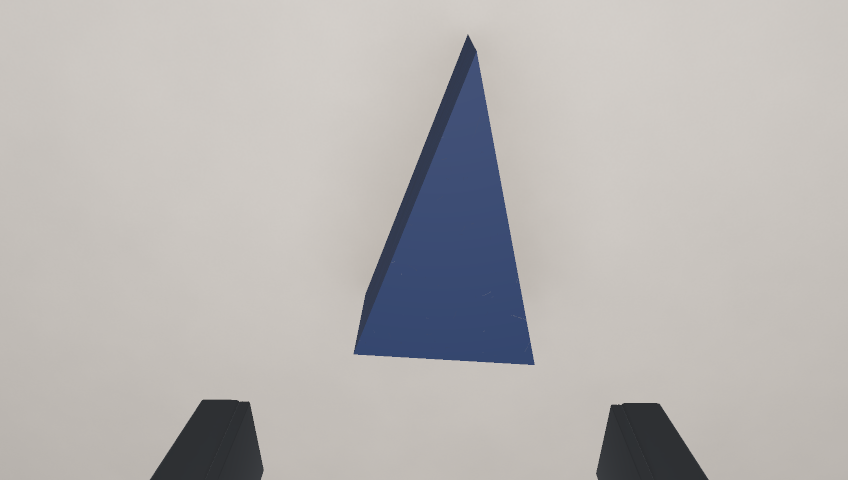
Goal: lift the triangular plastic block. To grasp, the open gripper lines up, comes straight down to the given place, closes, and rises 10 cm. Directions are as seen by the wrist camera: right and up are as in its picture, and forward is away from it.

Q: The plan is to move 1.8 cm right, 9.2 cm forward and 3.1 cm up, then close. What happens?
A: A finger hits the triangular plastic block on the way in.

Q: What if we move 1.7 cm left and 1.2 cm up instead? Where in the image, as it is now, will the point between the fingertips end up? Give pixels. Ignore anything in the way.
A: (338, 372)

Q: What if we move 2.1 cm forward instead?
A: (428, 401)
